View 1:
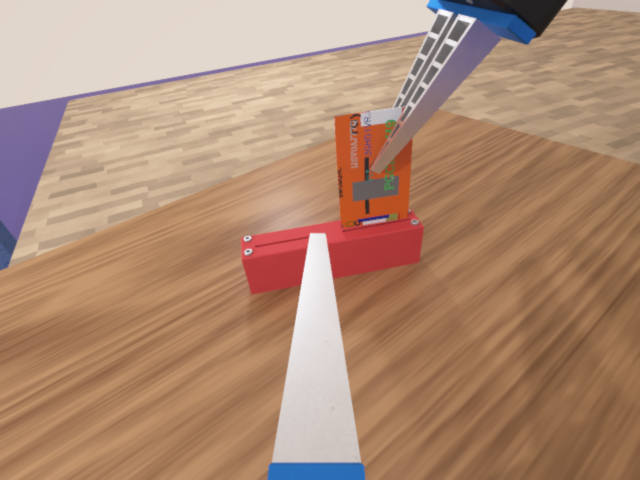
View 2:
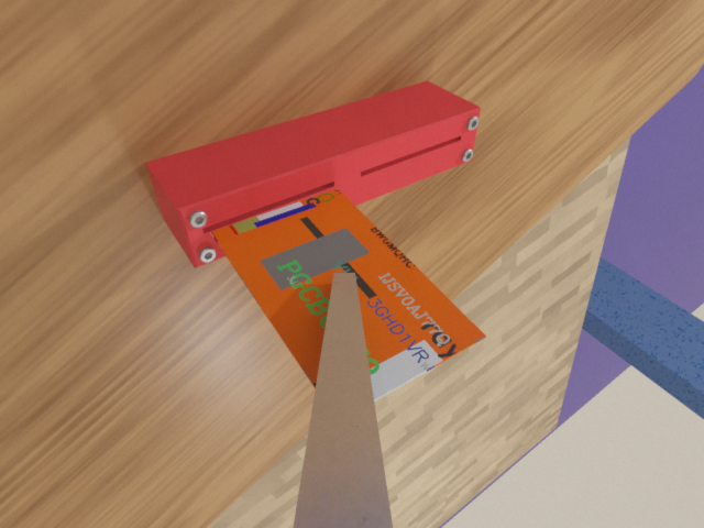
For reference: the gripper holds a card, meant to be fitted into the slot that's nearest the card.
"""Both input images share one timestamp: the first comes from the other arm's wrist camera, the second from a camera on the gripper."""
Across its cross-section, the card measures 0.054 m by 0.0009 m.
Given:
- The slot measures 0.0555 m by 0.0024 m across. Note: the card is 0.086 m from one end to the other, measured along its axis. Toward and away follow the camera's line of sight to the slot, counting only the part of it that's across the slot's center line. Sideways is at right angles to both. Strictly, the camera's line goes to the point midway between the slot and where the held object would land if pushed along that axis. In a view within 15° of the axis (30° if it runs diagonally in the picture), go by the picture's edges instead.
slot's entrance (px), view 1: x=376, y=225
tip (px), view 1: x=374, y=223
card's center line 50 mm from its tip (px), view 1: x=374, y=162
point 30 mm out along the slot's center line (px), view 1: x=378, y=192
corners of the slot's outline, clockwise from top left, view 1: x=342, y=230, x=409, y=218, x=411, y=219, x=343, y=232
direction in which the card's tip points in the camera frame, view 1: [0.09, 0.82, 0.56]
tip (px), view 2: x=277, y=209
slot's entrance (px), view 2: x=272, y=206
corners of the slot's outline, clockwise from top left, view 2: x=202, y=228, x=334, y=181, x=334, y=186, x=204, y=233
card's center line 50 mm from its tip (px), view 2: x=349, y=294
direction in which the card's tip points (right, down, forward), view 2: [-0.54, -0.62, 0.56]
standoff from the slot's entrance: 1.2 mm
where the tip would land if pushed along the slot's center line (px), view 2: x=276, y=208
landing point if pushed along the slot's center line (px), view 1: x=374, y=224
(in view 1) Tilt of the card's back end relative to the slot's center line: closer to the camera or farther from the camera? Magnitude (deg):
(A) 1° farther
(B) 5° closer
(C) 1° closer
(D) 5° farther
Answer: D
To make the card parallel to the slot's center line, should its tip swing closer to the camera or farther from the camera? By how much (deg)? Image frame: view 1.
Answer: farther, 5°
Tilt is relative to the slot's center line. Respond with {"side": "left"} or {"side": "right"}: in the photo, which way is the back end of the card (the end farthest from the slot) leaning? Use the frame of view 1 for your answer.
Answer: {"side": "left"}
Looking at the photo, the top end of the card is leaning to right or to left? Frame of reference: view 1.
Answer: left
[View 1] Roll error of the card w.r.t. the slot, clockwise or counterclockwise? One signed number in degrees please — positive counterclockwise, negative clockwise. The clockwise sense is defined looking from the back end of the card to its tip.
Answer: -1
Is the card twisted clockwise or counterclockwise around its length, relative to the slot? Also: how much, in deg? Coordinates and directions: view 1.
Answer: clockwise, 1°
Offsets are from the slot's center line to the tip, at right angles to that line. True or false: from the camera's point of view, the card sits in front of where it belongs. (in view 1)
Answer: False
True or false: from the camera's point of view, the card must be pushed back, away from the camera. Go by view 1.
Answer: False
